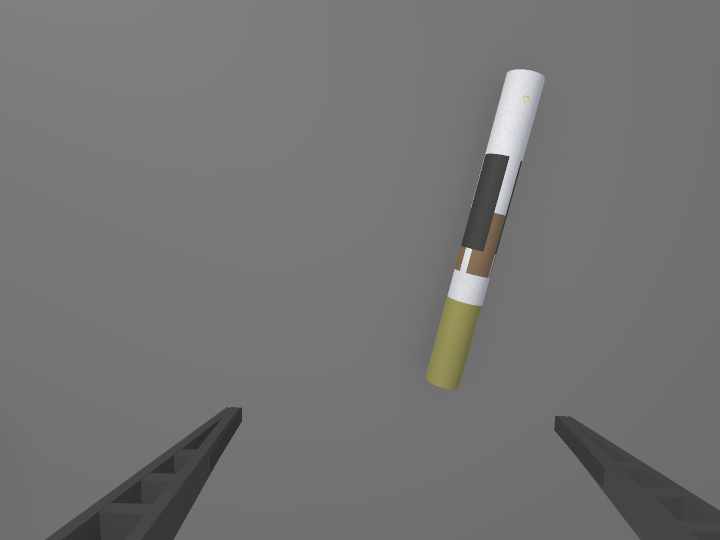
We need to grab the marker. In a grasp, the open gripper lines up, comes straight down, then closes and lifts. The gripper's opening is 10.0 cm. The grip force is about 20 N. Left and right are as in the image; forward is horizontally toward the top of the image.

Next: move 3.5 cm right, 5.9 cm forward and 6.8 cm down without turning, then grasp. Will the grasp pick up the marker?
Yes

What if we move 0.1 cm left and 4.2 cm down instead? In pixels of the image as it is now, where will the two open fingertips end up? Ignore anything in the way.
(267, 368) and (509, 374)

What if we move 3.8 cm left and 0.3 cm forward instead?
(126, 405) and (436, 413)

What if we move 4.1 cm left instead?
(117, 413) and (426, 421)

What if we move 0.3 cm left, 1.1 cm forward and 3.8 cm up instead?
(181, 440) and (610, 452)

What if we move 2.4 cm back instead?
(244, 482) and (550, 491)

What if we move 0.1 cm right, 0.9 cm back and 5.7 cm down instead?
(281, 377) and (503, 383)

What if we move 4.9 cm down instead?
(274, 363) and (507, 369)
